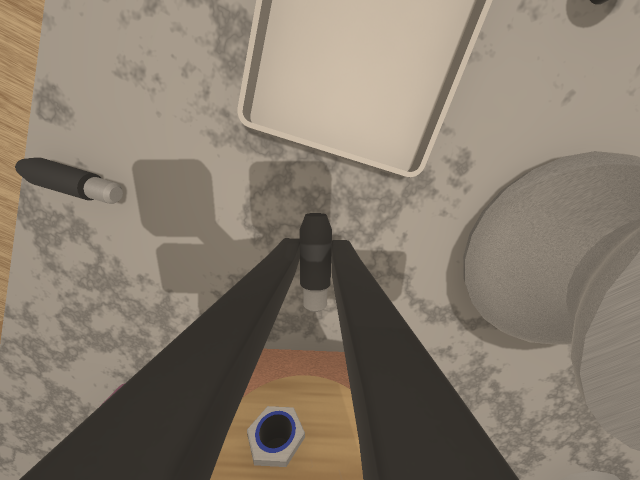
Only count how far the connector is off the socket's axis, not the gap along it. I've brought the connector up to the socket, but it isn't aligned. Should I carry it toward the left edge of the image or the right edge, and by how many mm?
The left edge, 18.3 mm

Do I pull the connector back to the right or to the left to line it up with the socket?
left

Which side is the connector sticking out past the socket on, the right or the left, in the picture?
right

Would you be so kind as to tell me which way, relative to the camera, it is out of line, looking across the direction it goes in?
Away from the camera

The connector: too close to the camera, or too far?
Too far

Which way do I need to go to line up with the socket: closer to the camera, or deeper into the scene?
Closer to the camera.
